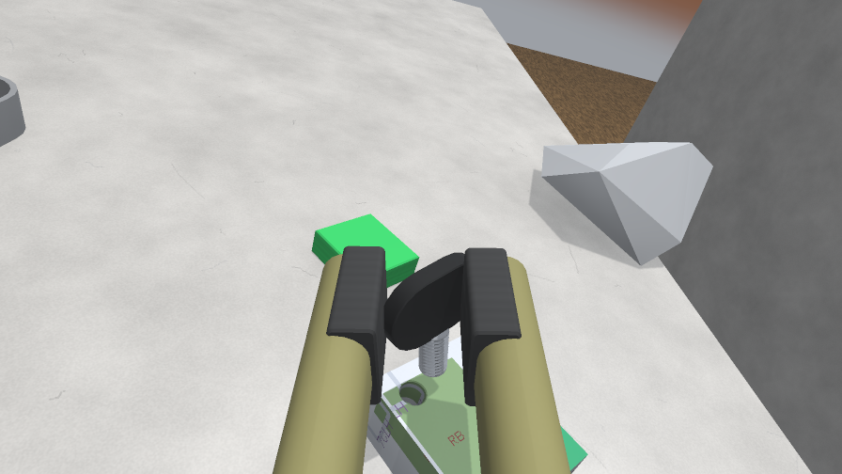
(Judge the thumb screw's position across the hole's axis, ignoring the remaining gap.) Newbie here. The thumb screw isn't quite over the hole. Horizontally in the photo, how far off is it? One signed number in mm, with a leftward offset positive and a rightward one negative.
-2.2 mm

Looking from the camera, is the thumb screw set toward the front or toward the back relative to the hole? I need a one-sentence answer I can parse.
It is set toward the front.

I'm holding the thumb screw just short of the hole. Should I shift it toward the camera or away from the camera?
I should shift it away from the camera.

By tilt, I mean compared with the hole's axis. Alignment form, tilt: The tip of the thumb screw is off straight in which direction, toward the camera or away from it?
The tip is off straight by 6.7° away from the camera.

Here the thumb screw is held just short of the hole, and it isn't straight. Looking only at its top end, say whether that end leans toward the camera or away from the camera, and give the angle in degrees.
Toward the camera, 6.7°

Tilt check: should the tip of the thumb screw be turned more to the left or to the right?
left
